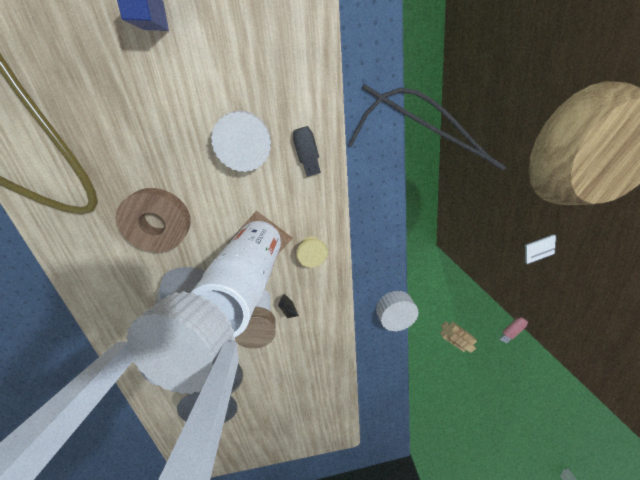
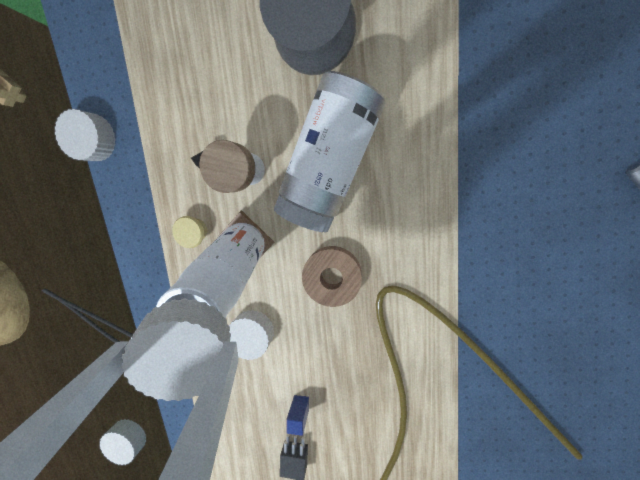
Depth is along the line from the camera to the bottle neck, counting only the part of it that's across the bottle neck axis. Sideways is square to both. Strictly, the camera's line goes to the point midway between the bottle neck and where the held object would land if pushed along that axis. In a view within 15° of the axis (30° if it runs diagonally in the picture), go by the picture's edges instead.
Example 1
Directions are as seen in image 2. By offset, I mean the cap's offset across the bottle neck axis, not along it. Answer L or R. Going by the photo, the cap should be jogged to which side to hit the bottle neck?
L
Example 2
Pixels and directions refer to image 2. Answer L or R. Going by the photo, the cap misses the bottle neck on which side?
R
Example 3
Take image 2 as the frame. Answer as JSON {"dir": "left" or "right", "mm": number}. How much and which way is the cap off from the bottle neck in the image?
{"dir": "right", "mm": 4.6}
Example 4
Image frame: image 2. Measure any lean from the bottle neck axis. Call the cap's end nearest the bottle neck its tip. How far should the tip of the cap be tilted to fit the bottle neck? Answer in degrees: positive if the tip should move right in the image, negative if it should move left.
+9°
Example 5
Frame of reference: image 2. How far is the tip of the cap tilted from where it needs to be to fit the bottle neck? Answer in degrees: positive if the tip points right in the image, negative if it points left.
-9°
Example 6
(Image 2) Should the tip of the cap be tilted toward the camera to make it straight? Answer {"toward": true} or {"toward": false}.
{"toward": true}
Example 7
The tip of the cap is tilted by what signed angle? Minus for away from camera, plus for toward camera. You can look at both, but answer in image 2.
-8°
